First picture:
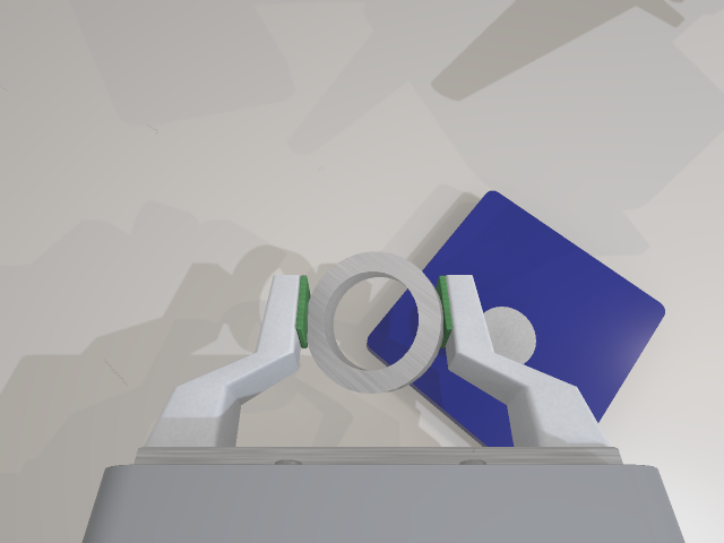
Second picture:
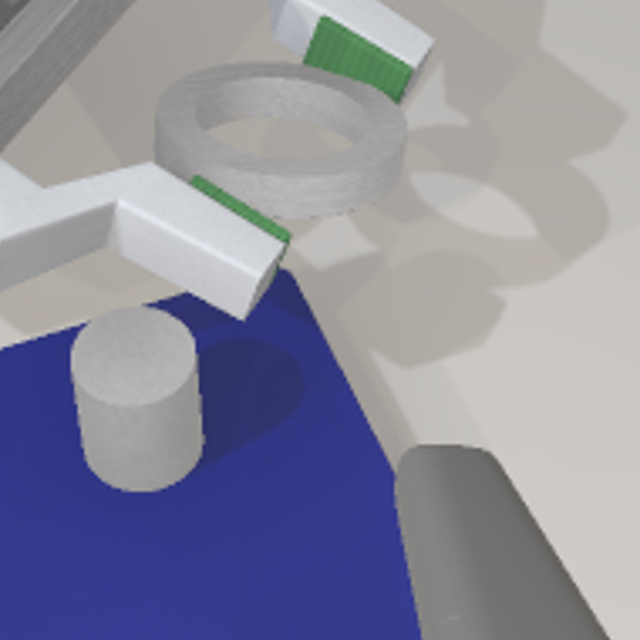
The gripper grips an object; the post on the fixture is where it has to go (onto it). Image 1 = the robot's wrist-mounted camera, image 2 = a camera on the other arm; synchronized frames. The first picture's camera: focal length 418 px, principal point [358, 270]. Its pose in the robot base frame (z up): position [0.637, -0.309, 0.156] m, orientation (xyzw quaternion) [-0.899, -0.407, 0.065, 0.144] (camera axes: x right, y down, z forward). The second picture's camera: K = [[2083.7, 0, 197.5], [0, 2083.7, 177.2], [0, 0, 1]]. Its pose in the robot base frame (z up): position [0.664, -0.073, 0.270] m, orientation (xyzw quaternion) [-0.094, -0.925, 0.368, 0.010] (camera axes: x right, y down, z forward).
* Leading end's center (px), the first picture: [376, 322]
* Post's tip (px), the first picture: [505, 336]
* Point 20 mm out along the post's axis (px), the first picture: [531, 323]
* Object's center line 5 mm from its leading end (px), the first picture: [371, 320]
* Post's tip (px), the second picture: [133, 355]
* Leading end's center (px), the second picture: [278, 157]
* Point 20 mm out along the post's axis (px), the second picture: [122, 266]
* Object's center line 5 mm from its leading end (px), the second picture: [280, 128]
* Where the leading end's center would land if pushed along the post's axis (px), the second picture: [279, 190]
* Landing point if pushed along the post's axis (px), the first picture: [375, 327]

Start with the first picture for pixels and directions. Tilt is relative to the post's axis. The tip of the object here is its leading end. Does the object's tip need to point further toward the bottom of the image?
Yes

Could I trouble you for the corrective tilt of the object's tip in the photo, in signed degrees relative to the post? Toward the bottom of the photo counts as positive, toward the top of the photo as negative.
+4°

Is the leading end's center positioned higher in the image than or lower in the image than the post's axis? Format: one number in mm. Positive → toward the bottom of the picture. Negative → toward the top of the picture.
-2.7

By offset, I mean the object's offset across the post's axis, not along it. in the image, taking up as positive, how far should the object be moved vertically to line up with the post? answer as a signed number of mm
-2.7 mm

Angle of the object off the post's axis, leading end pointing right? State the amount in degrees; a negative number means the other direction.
19

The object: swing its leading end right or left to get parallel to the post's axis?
Left
